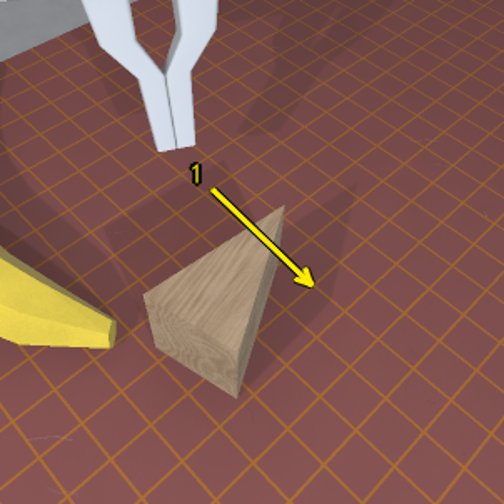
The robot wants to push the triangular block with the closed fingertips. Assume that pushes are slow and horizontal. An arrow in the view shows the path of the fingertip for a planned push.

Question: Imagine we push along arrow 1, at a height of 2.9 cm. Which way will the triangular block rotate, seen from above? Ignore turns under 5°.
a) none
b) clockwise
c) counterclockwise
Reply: b
